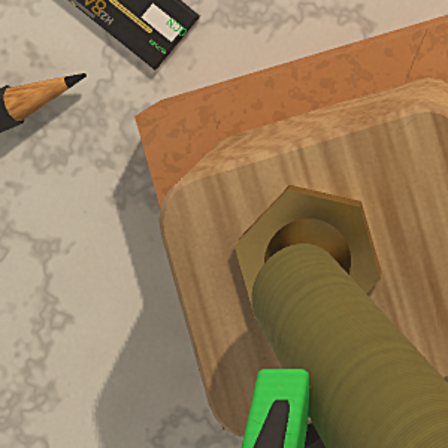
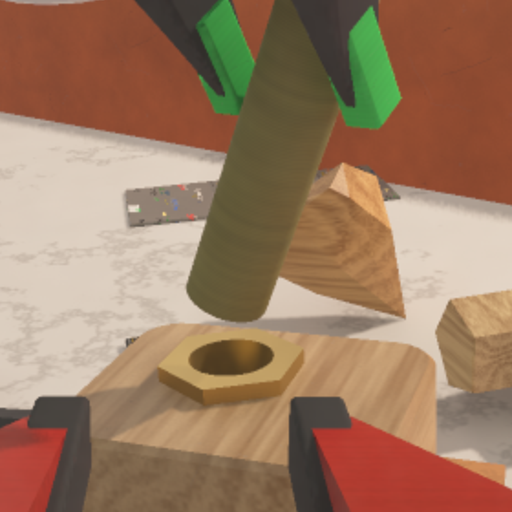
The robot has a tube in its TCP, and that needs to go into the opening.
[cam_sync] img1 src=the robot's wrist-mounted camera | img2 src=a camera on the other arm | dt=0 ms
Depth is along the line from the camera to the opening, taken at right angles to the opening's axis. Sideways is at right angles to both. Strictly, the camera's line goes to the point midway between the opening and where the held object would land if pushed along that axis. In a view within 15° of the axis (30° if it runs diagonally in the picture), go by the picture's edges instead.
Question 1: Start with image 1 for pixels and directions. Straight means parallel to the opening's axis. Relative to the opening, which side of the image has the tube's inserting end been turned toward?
Left
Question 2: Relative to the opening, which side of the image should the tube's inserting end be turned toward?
Right
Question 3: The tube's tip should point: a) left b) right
b
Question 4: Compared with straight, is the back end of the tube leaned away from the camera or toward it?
Toward the camera
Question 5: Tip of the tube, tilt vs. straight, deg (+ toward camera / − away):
-11°
